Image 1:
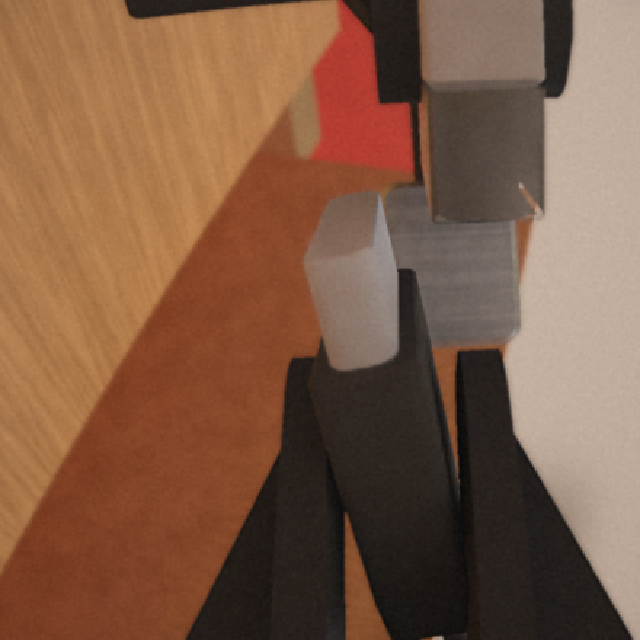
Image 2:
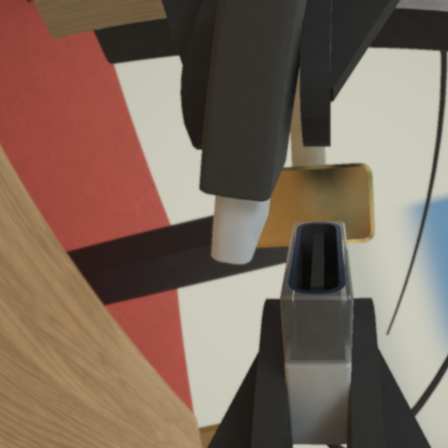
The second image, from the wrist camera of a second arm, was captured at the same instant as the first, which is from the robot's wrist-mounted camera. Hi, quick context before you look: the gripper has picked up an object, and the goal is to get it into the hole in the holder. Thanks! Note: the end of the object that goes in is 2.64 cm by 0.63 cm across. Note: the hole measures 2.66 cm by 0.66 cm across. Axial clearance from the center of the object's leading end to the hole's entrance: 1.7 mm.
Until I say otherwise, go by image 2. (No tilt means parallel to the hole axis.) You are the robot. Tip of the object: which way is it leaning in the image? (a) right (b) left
b
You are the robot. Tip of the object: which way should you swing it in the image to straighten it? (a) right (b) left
a
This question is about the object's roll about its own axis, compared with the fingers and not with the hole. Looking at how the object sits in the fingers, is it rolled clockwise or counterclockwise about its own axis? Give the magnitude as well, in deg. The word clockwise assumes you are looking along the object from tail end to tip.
0 degrees
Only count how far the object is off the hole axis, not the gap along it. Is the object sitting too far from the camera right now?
Yes
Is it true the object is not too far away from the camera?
No
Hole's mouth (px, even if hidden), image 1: (472, 187)
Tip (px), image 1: (345, 219)
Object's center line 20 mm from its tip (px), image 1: (387, 392)
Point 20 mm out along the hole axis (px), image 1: (474, 357)
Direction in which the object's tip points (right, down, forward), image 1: [-0.22, -0.93, -0.28]
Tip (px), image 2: (243, 232)
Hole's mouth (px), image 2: (318, 251)
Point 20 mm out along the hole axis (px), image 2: (316, 132)
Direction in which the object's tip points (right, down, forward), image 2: [-0.15, 0.91, 0.38]
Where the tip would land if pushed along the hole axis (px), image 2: (244, 241)
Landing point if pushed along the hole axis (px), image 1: (344, 203)
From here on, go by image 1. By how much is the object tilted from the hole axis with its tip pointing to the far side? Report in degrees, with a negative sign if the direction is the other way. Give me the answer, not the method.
0
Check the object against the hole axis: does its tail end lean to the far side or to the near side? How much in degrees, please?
0 degrees
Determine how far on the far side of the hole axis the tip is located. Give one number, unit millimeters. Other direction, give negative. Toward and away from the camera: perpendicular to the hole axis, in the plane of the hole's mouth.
-4.9
